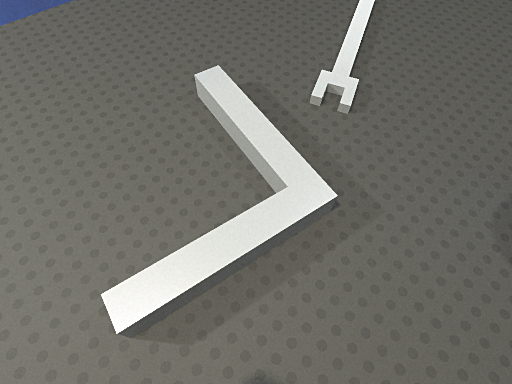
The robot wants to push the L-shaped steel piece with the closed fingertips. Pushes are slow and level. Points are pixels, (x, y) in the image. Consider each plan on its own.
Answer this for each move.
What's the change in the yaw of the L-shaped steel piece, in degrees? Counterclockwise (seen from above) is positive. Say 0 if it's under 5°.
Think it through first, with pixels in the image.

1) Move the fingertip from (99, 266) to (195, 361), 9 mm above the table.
Center of mass: (240, 184)
Looking along the push, its line passes 107 mm right of the center of mass.
Pushing on the right turns it counterclockwise.
Answer: 27

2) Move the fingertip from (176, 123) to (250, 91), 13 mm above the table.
Center of mass: (240, 184)
Looking along the push, its line passes 81 mm left of the center of mass.
Pushing on the left turns it clockwise.
Answer: -20

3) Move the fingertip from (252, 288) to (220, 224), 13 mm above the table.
Center of mass: (240, 184)
Looking along the push, its line passes 28 mm left of the center of mass.
Pushing on the left turns it clockwise.
Answer: -10
